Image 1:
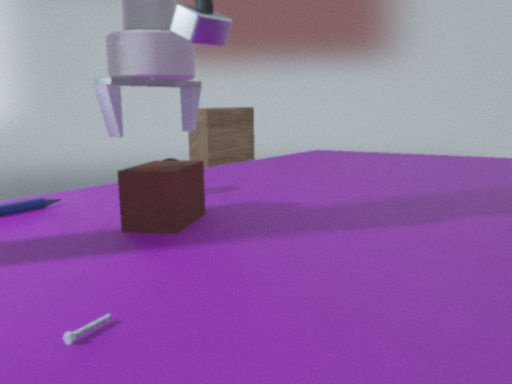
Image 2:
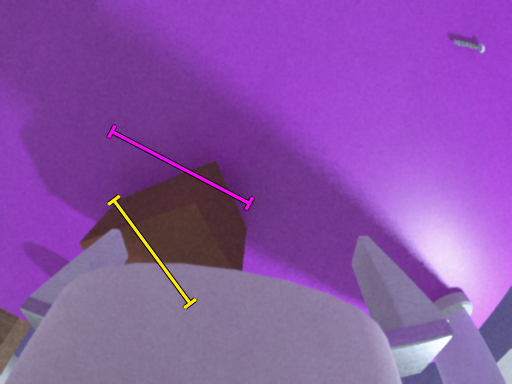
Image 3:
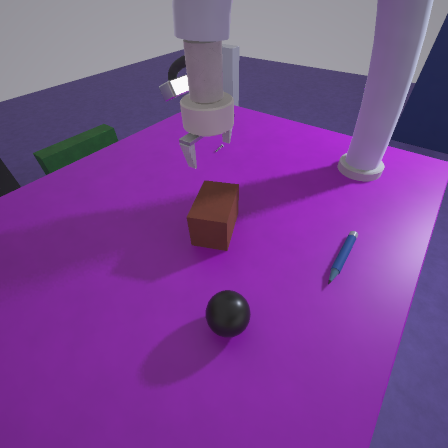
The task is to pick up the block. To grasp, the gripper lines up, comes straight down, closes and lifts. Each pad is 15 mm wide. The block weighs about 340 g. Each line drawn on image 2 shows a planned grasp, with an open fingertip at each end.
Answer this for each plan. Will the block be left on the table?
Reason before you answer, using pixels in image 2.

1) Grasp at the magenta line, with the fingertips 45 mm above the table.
Open fingertips: [111, 131] and [249, 203]
Way in: clear.
The fingers overlap it by 19 mm from their tips.
They only catch its edge, so the first finger pushes it aside.
Answer: Yes.
